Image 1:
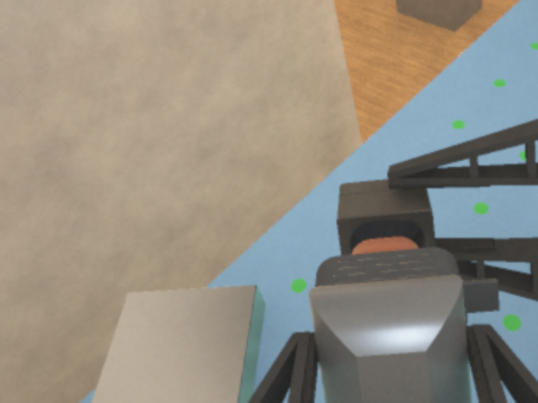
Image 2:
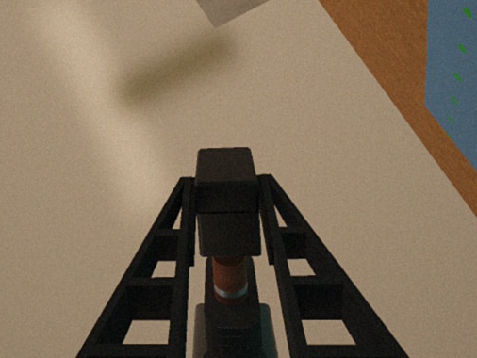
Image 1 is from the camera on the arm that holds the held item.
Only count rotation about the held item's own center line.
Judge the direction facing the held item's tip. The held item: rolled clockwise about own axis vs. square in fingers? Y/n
Yes
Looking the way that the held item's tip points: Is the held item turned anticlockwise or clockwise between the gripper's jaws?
Anticlockwise
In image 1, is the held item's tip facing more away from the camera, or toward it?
Away
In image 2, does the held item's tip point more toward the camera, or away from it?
Toward
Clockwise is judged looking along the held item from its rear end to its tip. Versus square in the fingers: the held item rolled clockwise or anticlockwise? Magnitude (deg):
Anticlockwise, 3°
